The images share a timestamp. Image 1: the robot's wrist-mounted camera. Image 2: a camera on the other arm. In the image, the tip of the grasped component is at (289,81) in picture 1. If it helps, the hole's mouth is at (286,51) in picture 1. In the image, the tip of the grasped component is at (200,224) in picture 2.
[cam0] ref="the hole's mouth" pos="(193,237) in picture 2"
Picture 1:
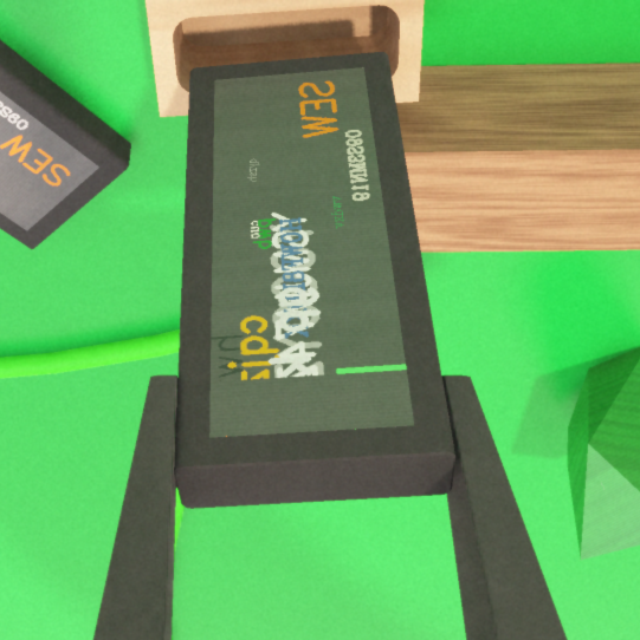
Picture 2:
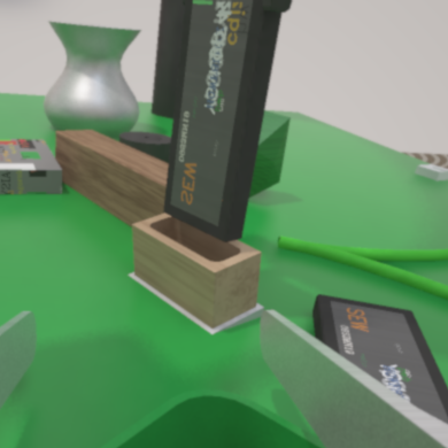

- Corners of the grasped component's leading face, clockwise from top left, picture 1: (188,67), (388,50), (387,95), (195,111)
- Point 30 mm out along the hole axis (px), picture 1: (290,124)
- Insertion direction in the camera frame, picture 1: [0.02, -0.68, 0.73]
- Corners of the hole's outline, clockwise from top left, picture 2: (145,224), (174,215), (245,251), (215,264)
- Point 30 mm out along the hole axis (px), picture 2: (194,165)
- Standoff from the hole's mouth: 4 mm
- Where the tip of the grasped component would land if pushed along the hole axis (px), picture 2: (200,234)
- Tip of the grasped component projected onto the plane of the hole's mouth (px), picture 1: (288,72)
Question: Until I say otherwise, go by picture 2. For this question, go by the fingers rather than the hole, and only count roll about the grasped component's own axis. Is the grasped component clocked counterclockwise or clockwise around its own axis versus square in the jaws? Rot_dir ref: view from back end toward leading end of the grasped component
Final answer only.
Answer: Counterclockwise
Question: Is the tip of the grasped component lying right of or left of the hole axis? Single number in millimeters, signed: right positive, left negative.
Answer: +3
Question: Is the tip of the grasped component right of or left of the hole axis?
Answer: Right
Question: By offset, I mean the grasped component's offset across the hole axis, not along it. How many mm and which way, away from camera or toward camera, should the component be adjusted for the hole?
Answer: 3 mm toward the camera.
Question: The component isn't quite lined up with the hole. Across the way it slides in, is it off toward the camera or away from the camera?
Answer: away
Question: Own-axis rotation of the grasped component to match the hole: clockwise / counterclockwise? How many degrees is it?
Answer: Clockwise, 1 degree
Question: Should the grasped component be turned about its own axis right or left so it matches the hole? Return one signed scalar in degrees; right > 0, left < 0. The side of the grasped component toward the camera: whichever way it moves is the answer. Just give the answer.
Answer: -1
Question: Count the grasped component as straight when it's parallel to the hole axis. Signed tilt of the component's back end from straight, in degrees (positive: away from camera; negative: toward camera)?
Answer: +6°
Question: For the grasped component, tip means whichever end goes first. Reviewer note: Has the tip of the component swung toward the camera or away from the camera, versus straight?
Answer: The tip has swung 6° toward the camera.
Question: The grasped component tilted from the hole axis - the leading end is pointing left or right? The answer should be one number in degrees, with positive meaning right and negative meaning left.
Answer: -6
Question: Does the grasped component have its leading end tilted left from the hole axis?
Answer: Yes
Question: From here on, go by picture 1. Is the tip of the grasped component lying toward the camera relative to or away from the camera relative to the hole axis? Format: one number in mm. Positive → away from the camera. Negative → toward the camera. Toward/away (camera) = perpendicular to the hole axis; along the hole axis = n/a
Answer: +4
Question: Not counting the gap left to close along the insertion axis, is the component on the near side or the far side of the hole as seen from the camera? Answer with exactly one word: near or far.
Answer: far
